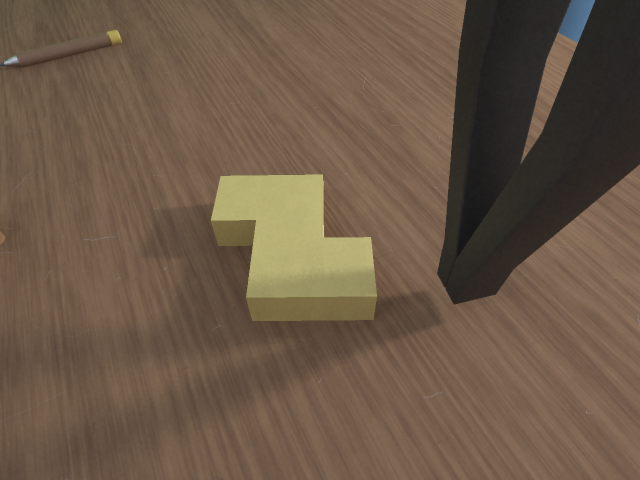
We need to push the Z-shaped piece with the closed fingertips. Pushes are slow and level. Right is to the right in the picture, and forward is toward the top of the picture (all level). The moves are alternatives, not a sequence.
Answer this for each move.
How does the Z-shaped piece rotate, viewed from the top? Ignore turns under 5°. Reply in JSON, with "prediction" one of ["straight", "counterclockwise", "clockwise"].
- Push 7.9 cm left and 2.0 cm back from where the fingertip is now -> {"prediction": "clockwise"}
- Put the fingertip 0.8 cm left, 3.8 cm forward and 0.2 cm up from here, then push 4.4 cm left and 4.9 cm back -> {"prediction": "clockwise"}
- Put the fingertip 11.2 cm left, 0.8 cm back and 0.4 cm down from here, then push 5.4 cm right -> {"prediction": "counterclockwise"}
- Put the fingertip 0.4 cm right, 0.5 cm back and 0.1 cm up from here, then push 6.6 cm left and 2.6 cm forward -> {"prediction": "straight"}
